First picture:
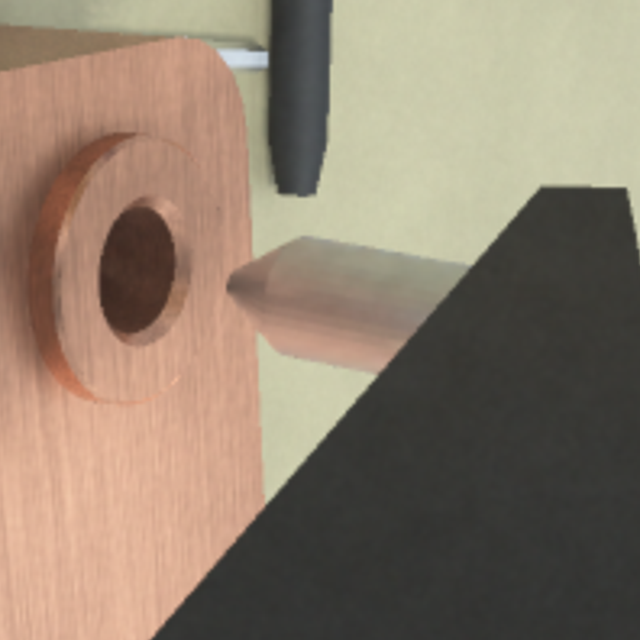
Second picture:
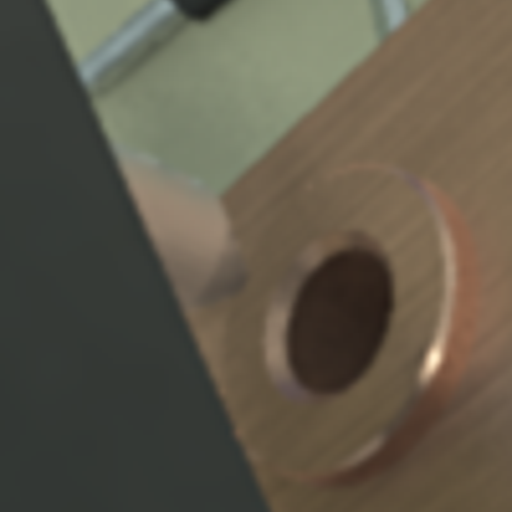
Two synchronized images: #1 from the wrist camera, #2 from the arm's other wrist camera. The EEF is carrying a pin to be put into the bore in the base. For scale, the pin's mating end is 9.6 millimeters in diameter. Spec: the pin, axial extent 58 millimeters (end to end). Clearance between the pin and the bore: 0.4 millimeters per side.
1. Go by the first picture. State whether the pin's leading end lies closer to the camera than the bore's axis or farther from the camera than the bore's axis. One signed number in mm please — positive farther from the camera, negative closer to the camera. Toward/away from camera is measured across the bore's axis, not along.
0

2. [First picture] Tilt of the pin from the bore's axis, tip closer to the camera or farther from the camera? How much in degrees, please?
0°

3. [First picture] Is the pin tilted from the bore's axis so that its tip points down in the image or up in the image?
Up

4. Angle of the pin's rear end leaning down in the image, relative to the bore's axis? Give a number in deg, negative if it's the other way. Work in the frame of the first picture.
3

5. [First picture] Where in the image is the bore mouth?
(146,271)

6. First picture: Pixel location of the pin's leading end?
(235,284)

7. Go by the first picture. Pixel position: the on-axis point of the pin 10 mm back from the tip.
(345,305)

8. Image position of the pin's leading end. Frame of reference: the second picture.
(234,279)

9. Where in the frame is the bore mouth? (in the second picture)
(327,316)

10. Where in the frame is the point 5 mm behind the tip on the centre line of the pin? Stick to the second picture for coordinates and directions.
(179,254)

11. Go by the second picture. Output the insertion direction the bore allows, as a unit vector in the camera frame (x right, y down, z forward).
[0.80, 0.36, 0.47]

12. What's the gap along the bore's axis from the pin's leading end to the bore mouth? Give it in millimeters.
9 mm

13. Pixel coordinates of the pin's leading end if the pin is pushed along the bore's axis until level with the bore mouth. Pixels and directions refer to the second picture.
(329,318)

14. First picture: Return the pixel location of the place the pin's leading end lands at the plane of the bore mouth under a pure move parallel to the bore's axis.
(145,272)
